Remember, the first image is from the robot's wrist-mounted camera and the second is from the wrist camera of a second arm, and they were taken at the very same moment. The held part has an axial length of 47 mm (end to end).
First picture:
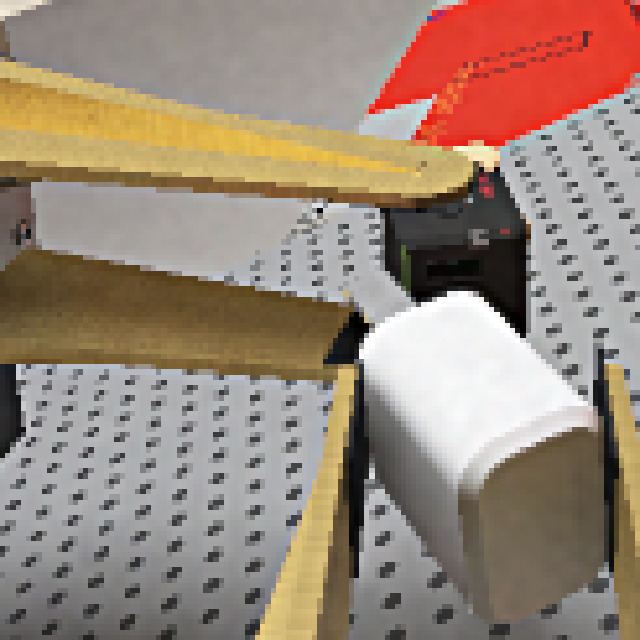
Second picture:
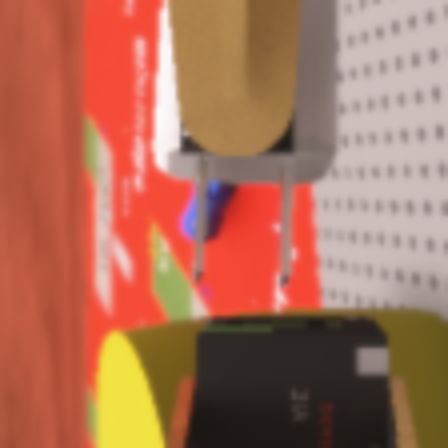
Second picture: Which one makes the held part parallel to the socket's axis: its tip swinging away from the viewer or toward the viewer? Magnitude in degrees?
Away, 17°

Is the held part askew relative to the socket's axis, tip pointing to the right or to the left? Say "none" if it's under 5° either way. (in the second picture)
none

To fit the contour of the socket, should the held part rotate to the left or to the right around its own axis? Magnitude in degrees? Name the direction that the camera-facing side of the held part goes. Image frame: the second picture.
Left, 6°

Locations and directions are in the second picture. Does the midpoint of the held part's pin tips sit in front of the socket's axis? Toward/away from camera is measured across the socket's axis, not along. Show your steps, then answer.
The second picture: tip at [241, 281], socket at [275, 322]
The first picture: tip at [368, 318], socket at [454, 308]
Let g be the gap along the axis, d the offset away from the second picture's camera, and s the offset to the right in the second picture
s ≈ -5.2 mm
In the second picture it looks 6.0 mm out along the axis: 0.99 g + 0.1 d = 6.0
In the first picture it looks -11.5 mm across the axis (right is positive): 0.97 d - 0.24 s = -11.5
Solving: g = 7.4 mm, d = -13.1 mm
So: Yes

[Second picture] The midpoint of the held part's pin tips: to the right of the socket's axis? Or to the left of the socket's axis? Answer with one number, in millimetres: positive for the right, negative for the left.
-5.2

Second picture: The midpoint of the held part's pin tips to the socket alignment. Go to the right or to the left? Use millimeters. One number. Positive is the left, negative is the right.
-5.2
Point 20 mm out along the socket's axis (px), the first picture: [482, 389]
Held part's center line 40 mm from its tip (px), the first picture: [515, 491]
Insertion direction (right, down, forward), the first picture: [-0.19, -0.38, 0.90]
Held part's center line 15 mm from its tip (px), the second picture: [244, 183]
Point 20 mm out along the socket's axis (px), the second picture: [275, 195]
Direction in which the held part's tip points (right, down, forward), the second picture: [-0.01, 0.94, -0.34]
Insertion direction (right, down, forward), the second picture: [0.00, 1.00, -0.04]
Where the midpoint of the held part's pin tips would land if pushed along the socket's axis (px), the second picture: [241, 331]
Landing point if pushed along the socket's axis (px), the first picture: [361, 290]
